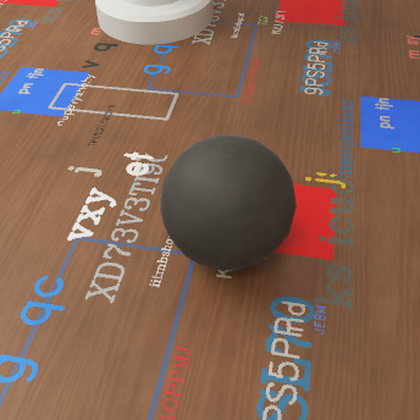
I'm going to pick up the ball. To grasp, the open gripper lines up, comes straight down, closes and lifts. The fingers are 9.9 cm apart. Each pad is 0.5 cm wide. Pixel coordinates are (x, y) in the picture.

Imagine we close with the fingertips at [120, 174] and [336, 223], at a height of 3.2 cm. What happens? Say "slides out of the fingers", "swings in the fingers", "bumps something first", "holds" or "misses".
holds
